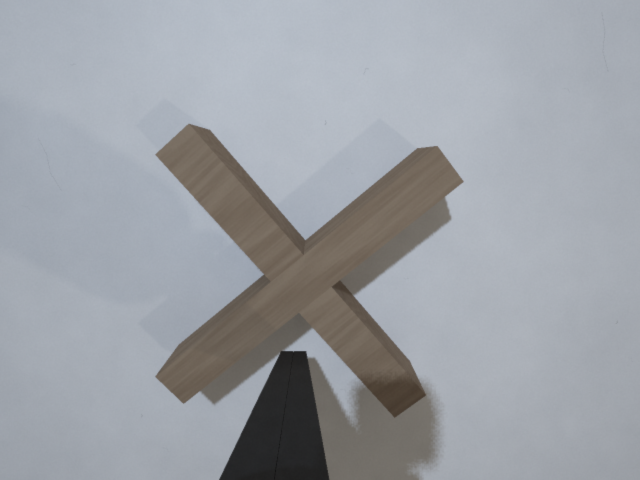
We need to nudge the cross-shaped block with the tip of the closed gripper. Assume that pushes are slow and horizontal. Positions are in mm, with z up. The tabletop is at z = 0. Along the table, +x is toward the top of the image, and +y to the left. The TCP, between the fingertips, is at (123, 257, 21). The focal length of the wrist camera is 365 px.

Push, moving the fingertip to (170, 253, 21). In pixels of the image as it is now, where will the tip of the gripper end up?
(300, 262)

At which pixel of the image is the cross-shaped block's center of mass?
(302, 273)

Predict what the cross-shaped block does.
It slides along with almost no turn.
